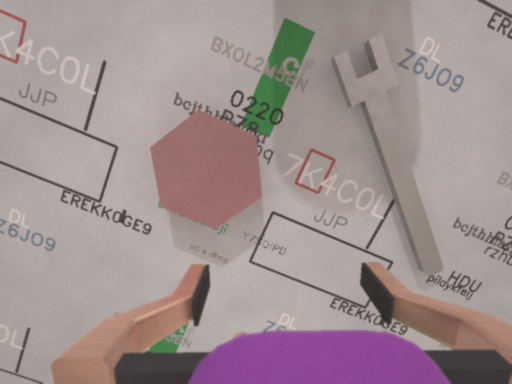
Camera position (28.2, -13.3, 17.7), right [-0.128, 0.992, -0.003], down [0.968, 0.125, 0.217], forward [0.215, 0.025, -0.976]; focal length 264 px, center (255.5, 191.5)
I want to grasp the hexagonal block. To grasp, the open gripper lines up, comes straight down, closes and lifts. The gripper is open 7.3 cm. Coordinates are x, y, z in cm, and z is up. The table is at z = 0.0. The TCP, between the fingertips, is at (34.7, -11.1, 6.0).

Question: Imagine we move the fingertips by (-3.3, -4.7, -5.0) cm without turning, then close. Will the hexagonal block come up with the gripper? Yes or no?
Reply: Yes

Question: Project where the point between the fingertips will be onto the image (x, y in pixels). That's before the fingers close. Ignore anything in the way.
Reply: (211, 178)
